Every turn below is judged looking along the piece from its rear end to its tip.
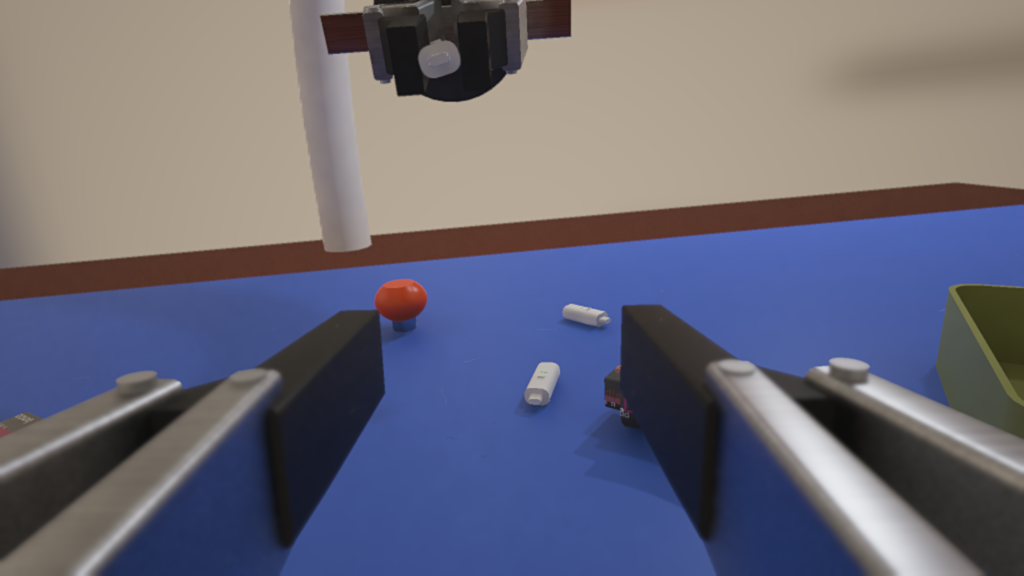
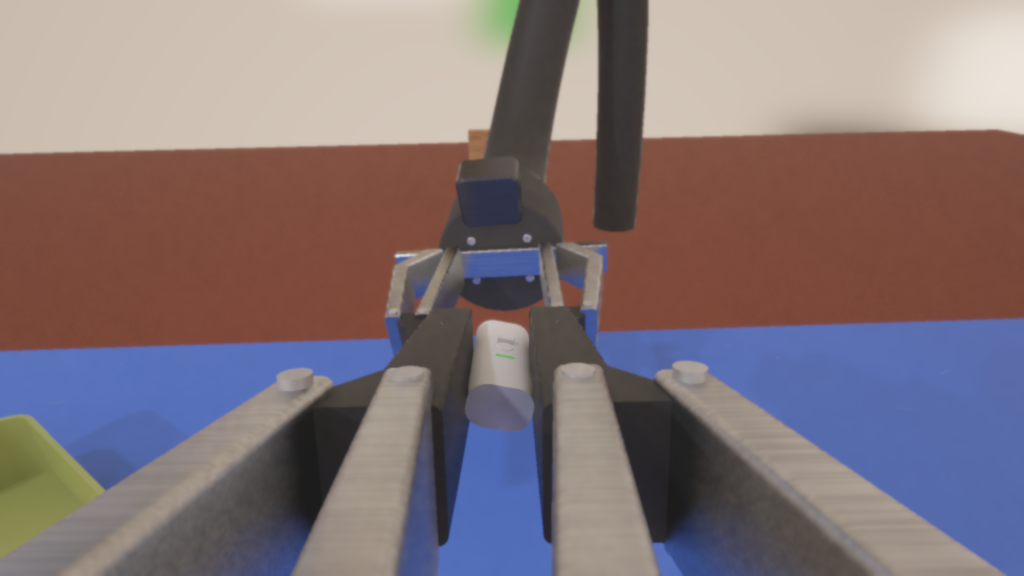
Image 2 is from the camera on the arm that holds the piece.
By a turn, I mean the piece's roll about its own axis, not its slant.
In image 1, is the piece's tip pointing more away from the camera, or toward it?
toward

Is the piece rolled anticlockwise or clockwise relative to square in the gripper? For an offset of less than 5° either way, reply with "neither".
clockwise
